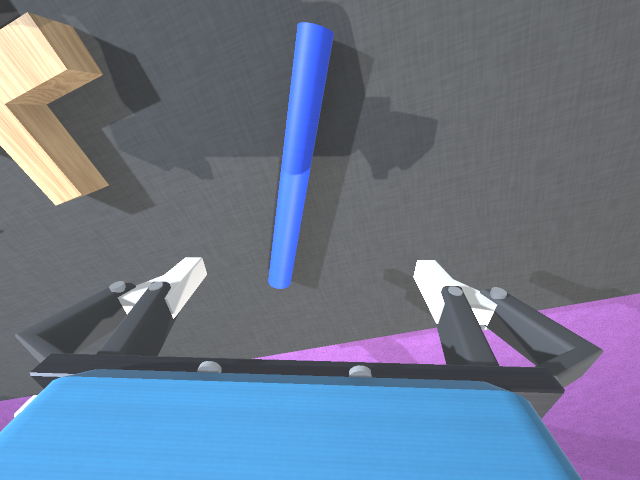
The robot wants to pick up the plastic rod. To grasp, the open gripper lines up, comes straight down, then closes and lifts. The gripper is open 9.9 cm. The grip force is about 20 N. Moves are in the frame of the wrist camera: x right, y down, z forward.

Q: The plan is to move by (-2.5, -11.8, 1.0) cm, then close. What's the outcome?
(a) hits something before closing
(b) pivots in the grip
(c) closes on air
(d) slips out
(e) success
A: e

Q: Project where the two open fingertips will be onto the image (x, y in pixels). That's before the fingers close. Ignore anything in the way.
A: (165, 37) and (356, 32)

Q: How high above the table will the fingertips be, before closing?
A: 0.6 cm

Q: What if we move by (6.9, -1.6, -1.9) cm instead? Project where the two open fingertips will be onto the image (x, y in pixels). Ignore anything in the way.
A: (356, 231) and (617, 233)

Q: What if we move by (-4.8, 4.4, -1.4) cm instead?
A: (74, 375) and (309, 382)

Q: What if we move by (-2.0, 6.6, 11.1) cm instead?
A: (240, 322) and (345, 325)

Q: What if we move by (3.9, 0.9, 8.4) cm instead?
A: (300, 266) and (421, 268)

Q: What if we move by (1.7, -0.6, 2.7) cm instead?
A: (254, 251) and (425, 253)

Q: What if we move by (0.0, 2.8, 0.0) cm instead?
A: (204, 324) and (415, 329)

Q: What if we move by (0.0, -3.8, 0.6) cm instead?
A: (210, 189) and (410, 189)
